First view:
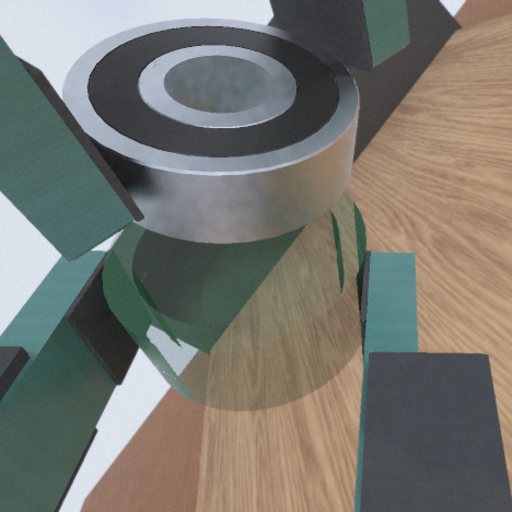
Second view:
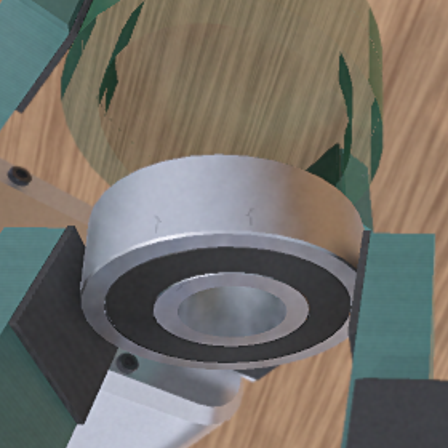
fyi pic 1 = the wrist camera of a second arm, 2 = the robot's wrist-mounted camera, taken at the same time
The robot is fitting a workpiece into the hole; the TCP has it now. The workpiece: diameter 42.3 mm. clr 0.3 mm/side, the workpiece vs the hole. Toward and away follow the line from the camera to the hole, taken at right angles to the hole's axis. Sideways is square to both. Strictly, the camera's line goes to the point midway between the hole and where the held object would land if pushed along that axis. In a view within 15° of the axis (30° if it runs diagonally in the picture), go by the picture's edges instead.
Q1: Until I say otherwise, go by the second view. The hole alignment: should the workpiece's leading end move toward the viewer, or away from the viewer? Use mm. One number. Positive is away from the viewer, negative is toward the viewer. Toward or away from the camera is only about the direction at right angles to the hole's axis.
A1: -3

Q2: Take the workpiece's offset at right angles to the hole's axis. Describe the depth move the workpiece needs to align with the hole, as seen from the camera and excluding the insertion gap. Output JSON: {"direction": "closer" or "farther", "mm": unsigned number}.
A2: {"direction": "closer", "mm": 3}

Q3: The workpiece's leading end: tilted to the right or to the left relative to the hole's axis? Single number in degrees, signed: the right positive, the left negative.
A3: -8

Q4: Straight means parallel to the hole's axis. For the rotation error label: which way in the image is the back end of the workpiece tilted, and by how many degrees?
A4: Right, 8°

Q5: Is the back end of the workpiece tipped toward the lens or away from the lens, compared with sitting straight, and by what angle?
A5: Away from the lens, 6°

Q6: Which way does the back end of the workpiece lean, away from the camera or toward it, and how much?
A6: Away from the camera, 6 degrees.
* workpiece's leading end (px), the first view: (229, 153)
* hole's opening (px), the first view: (237, 242)
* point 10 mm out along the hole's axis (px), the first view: (224, 205)
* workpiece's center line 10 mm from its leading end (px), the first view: (222, 99)
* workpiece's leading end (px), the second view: (233, 243)
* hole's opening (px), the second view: (229, 136)
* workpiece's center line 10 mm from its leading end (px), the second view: (233, 297)
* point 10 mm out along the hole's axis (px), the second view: (221, 175)
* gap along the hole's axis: 22 mm
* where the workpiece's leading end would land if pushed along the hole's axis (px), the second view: (248, 152)
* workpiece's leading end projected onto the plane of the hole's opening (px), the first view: (258, 244)
